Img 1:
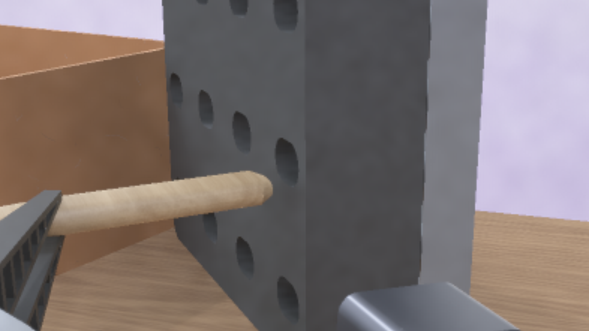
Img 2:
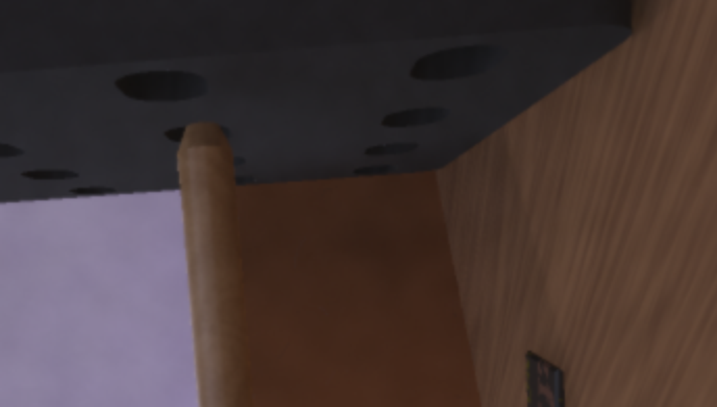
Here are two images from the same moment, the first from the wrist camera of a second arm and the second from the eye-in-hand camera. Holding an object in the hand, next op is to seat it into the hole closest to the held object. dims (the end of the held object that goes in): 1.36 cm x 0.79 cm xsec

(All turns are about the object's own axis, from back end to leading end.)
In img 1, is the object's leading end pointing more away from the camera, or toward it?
away
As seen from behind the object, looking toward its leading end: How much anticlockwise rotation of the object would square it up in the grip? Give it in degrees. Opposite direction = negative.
0.0
